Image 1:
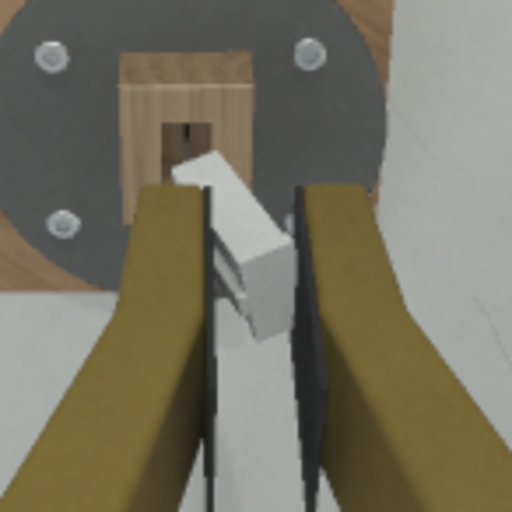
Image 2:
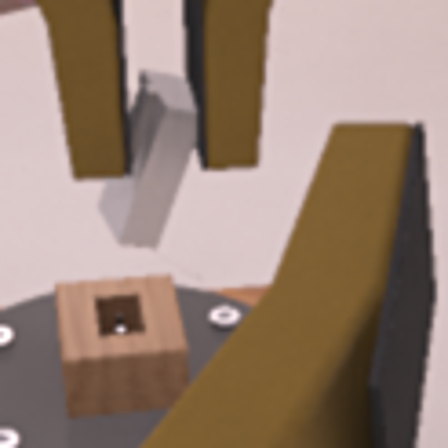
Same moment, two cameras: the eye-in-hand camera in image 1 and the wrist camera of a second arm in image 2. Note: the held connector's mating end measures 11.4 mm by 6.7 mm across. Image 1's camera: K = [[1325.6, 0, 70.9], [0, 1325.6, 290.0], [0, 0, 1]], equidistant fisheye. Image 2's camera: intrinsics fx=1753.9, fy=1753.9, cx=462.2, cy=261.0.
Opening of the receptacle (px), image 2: (119, 314)
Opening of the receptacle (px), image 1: (186, 158)
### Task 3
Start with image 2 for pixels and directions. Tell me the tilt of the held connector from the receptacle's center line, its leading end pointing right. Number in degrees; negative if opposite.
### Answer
-20
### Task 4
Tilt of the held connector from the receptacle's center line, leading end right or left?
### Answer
Left
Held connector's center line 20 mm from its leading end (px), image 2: (165, 119)
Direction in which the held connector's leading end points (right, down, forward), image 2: [-0.38, 0.84, 0.38]
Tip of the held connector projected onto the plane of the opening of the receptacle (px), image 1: (200, 140)
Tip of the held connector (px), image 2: (126, 229)
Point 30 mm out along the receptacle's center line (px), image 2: (110, 148)
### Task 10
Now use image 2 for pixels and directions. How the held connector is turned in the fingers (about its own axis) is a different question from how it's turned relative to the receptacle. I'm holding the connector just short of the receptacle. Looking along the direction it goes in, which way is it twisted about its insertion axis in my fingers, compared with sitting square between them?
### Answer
Counterclockwise
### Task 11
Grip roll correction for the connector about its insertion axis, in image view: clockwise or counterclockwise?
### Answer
clockwise
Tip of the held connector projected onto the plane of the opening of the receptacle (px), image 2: (130, 303)
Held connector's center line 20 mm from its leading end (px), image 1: (259, 271)
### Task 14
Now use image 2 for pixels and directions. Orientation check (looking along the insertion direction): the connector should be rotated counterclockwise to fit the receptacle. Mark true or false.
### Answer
False
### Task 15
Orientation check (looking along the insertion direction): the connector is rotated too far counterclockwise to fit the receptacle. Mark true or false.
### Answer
True
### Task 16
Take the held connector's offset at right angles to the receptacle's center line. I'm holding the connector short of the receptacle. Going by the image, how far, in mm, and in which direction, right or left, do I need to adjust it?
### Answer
1.8 mm, left
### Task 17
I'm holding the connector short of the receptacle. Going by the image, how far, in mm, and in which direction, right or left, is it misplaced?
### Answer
1.8 mm, right
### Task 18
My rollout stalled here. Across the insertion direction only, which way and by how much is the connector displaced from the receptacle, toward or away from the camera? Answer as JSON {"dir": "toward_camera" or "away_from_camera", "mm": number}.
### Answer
{"dir": "away_from_camera", "mm": 3.2}
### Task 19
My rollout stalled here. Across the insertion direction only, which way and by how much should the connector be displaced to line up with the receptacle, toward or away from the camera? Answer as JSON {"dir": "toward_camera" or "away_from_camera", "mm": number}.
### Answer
{"dir": "toward_camera", "mm": 3.2}
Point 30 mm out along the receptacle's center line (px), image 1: (188, 280)
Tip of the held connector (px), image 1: (201, 192)
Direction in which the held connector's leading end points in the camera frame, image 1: [-0.28, -0.55, 0.79]
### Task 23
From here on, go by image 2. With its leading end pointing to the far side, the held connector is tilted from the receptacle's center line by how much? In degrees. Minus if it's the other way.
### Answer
-2
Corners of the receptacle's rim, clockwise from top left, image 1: (160, 122), (212, 122), (211, 193), (161, 193)
